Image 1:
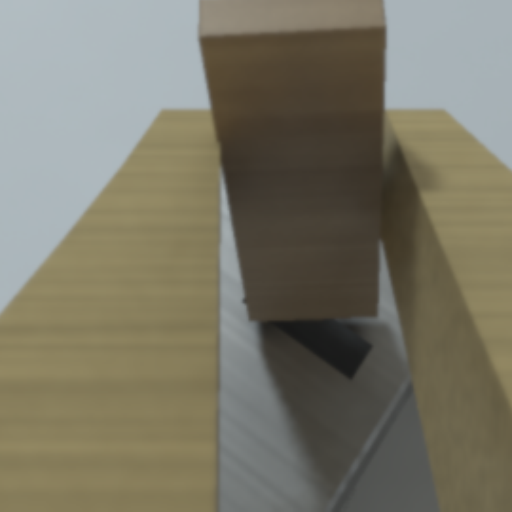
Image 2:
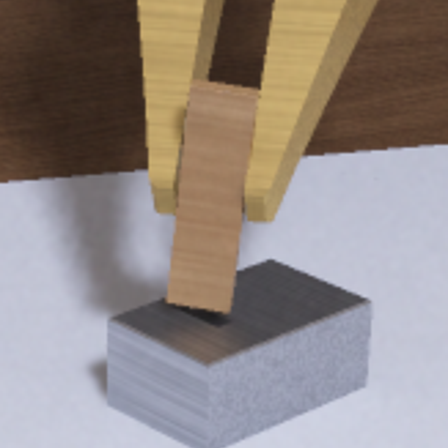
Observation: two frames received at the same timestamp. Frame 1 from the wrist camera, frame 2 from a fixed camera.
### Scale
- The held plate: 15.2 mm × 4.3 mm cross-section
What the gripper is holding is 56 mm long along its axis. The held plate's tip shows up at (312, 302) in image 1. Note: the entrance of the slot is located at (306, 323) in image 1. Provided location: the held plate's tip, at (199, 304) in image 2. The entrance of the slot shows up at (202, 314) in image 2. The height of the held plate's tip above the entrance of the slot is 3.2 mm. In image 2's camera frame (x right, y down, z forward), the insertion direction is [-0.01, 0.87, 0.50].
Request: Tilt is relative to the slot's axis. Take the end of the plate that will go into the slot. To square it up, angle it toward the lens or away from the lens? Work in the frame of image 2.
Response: Toward the lens
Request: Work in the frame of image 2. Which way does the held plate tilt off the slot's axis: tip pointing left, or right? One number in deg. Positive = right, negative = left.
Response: -4
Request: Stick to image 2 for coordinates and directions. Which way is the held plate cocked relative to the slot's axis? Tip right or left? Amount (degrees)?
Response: left, 4°
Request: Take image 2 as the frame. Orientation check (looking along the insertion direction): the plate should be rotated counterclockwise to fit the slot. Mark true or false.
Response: False
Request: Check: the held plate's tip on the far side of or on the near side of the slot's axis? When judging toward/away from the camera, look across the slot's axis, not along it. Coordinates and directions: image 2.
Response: near side
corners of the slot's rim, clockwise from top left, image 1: (264, 269), (373, 345), (351, 380), (241, 301)
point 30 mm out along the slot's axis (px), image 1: (324, 220)
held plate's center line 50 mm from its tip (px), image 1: (294, 55)
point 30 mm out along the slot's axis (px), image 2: (205, 197)
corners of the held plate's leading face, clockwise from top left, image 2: (169, 294), (231, 305), (228, 313), (166, 302)
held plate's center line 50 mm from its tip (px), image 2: (221, 112)
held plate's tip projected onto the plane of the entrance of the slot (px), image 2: (198, 316)
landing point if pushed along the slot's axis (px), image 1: (310, 311)
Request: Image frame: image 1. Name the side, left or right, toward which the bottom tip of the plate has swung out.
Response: right
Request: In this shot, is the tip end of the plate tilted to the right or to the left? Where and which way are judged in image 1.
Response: It's tilted to the right.
